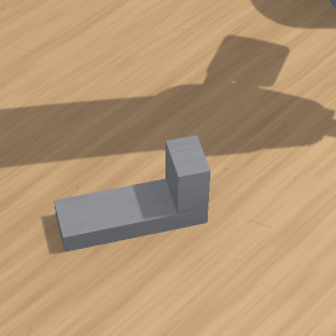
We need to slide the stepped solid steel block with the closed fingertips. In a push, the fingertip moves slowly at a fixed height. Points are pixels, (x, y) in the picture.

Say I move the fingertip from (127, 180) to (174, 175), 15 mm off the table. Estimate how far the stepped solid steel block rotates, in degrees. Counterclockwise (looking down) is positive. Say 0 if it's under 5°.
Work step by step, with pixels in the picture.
In the picture, it goes mostly right.
The center of mass is at (150, 199).
The push's line passes above the center of mass.
Pushing right, above the center of mass, turns it clockwise.
Answer: -26
